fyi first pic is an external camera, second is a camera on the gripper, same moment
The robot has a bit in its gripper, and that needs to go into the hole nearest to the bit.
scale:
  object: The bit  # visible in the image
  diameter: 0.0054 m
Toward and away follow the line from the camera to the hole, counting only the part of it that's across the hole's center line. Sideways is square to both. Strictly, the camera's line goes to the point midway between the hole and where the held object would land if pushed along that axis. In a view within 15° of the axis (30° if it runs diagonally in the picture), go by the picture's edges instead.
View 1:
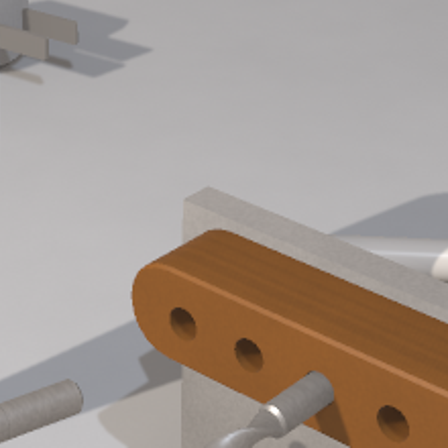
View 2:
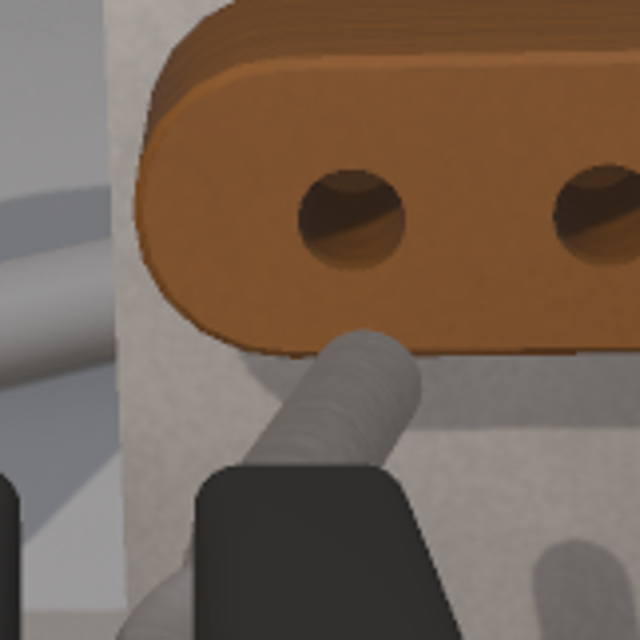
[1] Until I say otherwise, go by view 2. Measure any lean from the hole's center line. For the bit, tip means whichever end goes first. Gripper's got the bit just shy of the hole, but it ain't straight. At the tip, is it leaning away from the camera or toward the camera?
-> Away
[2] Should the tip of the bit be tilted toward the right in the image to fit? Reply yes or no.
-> no
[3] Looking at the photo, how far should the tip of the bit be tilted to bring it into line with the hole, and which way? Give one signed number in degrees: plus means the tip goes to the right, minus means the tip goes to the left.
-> -11°
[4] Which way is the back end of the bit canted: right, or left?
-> It's canted left.
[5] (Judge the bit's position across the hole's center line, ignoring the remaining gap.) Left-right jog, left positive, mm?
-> 0.9 mm
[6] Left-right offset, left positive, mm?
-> -0.9 mm
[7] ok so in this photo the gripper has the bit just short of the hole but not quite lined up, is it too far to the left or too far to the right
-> too far to the right
